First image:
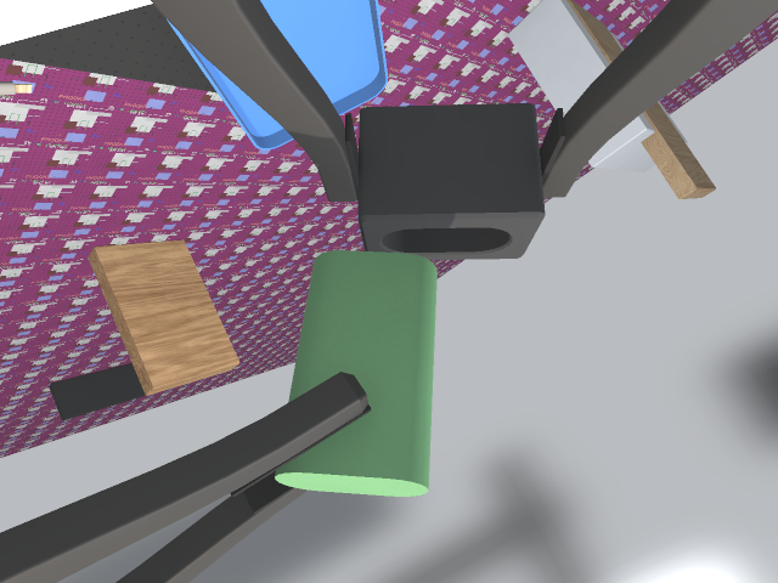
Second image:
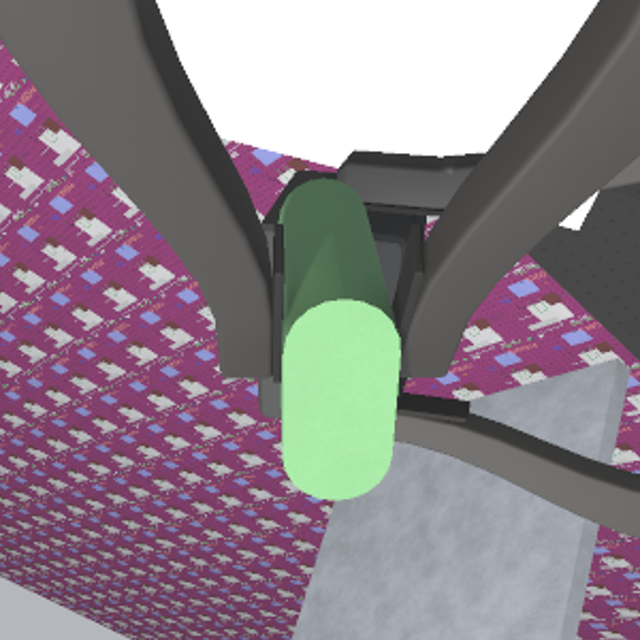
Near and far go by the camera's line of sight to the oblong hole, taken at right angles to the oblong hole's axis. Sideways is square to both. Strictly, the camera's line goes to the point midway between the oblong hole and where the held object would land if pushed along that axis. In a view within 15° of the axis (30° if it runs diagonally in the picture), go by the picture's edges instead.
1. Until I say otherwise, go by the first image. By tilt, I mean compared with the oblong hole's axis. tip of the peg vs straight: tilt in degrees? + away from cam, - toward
+15°

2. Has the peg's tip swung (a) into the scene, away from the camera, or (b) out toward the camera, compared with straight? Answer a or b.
a

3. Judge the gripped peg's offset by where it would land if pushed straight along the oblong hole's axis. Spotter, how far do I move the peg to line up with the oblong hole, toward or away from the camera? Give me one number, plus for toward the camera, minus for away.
-0.9 mm

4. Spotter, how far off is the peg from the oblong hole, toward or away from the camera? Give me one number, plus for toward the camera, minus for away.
+0.9 mm

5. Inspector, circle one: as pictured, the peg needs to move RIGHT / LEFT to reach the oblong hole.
Right

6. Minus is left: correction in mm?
17.3 mm

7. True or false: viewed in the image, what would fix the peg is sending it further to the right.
True

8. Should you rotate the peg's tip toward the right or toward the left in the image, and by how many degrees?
Toward the left, 4°

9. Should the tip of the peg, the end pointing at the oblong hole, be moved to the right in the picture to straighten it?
No
